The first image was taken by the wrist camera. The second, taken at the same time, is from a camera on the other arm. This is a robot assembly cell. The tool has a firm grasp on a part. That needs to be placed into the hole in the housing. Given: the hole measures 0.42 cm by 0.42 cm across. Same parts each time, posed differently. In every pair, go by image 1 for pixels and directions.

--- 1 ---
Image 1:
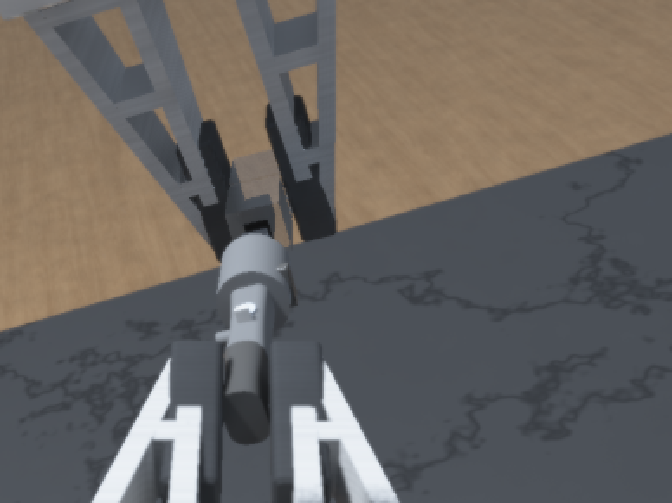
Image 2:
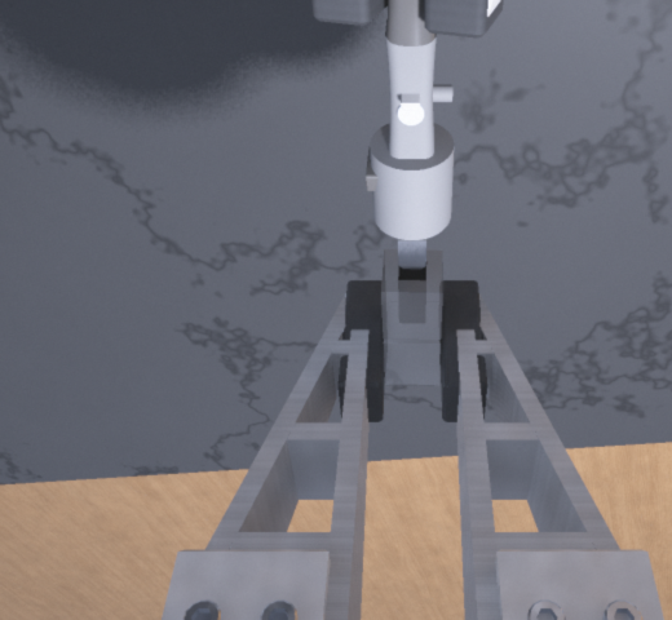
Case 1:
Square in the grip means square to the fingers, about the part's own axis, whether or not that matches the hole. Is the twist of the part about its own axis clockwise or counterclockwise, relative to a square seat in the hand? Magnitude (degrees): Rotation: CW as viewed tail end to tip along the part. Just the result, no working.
16° counterclockwise
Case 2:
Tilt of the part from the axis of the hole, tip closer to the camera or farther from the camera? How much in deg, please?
0°
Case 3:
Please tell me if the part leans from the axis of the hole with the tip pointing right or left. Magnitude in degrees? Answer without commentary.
0°
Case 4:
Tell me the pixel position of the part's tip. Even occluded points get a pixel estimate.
(258, 237)

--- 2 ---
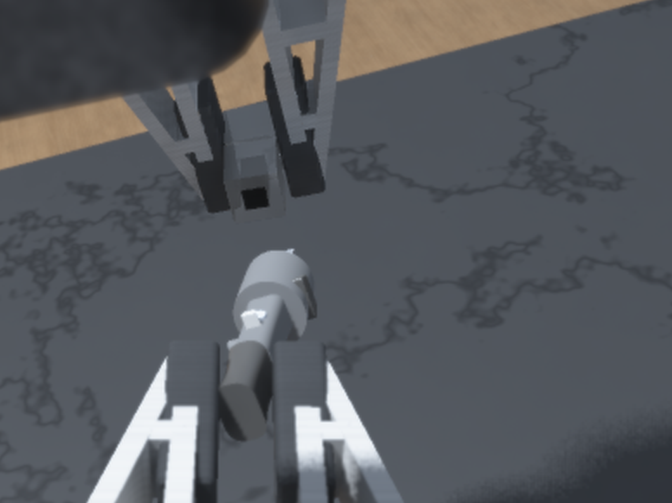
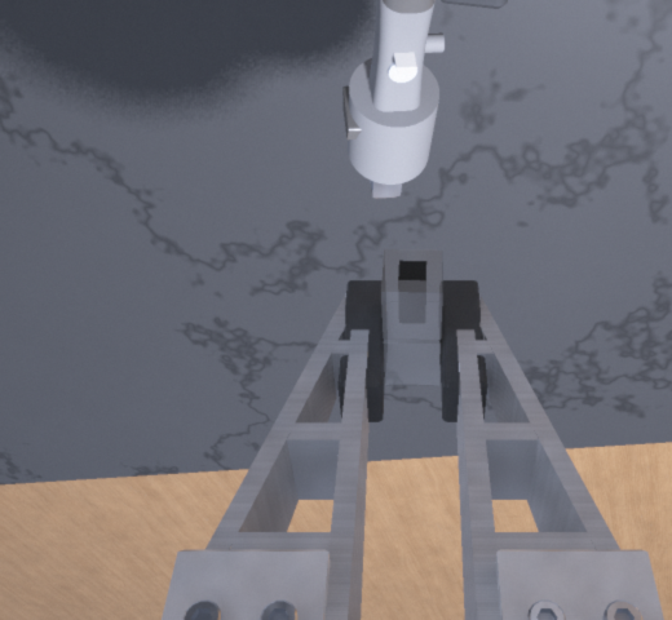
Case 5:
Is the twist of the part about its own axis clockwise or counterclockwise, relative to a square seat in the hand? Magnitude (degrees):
21° counterclockwise
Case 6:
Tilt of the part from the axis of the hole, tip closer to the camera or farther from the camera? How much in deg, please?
16° farther
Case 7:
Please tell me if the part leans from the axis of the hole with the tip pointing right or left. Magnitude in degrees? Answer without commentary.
8° right
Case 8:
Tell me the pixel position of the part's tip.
(287, 259)

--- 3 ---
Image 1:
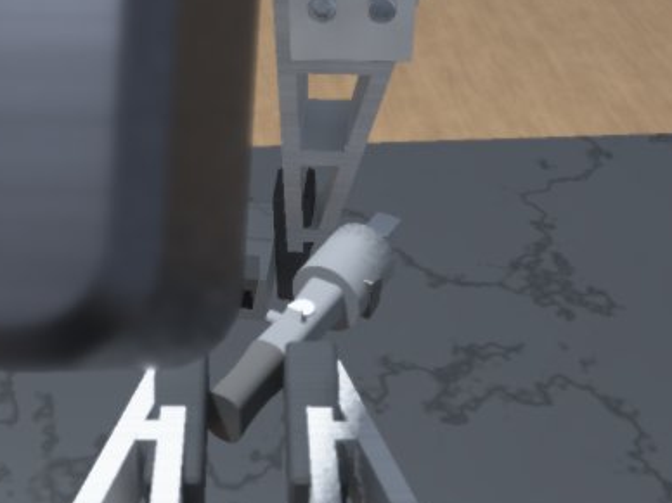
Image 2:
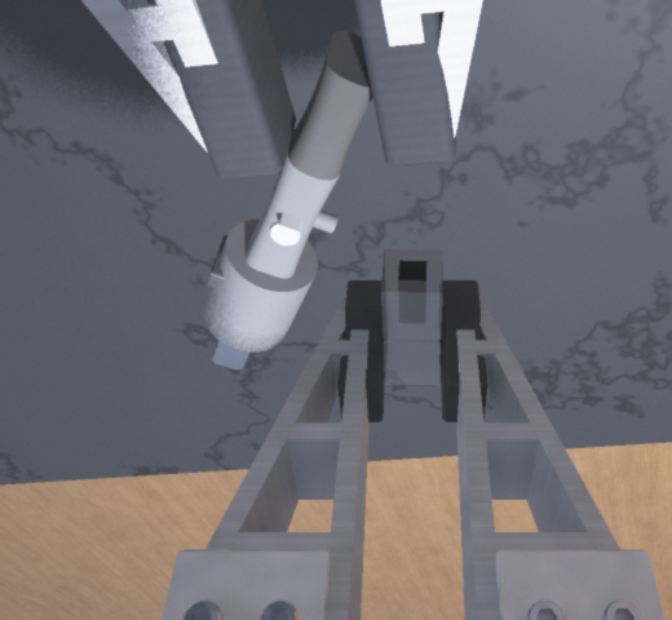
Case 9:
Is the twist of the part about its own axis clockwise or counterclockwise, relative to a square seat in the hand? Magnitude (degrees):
0°
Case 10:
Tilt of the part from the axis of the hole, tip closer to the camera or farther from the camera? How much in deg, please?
3° closer
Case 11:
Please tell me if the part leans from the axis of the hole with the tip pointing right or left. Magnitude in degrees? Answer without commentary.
24° right
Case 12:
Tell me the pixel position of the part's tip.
(391, 222)

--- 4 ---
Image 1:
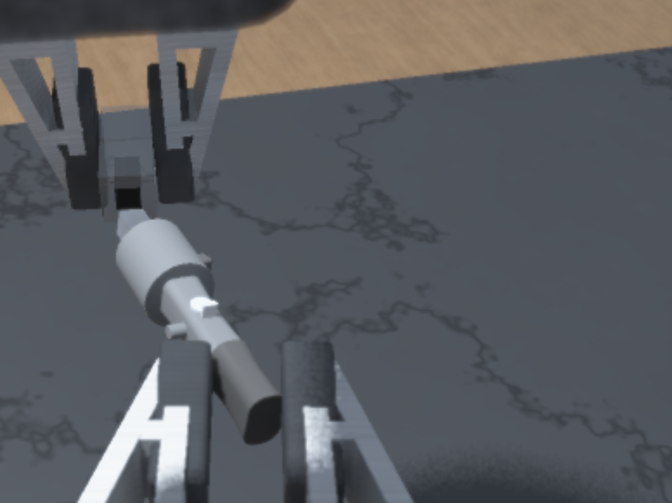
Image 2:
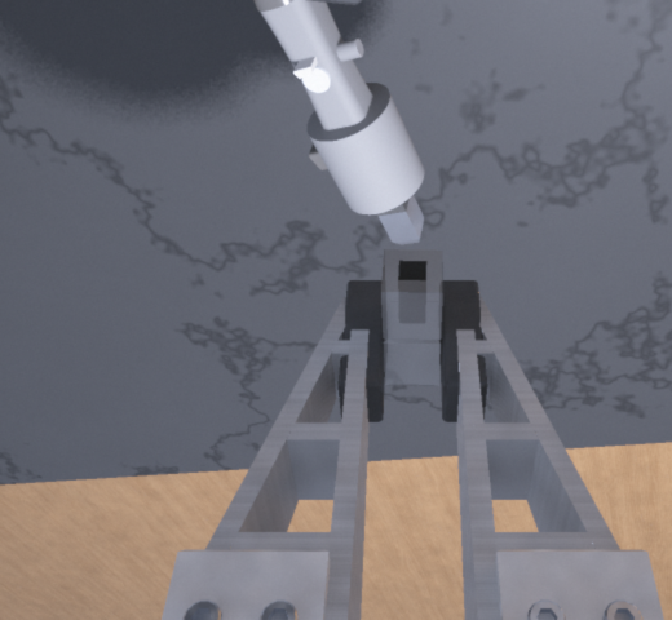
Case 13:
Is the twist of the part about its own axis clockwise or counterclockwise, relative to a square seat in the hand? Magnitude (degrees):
9° clockwise
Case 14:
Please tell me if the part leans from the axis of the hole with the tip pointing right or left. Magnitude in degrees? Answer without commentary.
21° left
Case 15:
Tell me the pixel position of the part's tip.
(126, 216)

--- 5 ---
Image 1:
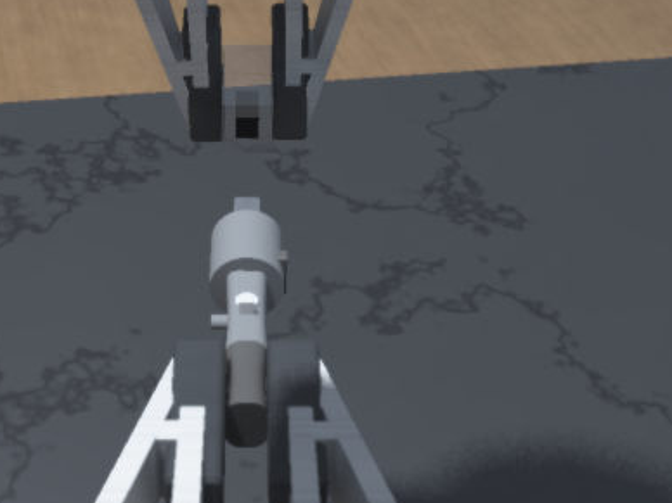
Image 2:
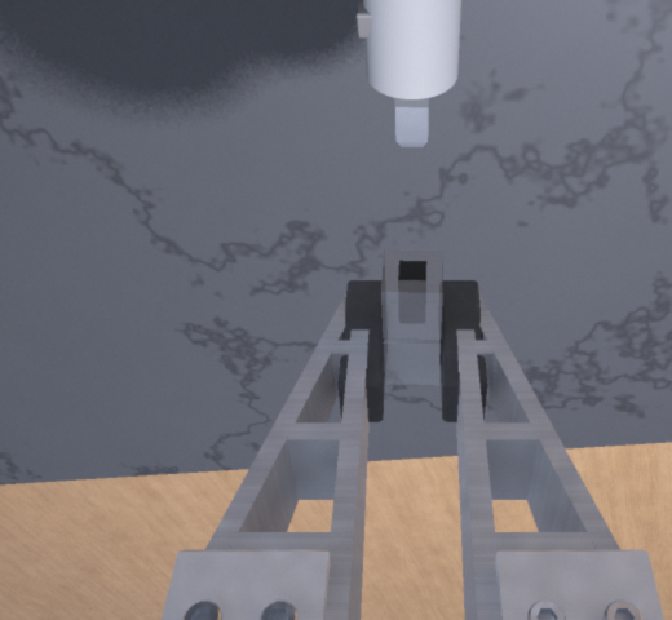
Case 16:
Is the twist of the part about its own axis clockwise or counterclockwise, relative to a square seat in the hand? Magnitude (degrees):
0°
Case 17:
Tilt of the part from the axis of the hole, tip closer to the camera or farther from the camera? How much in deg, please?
0°
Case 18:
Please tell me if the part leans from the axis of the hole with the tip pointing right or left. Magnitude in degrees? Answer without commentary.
0°
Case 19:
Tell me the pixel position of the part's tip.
(247, 203)
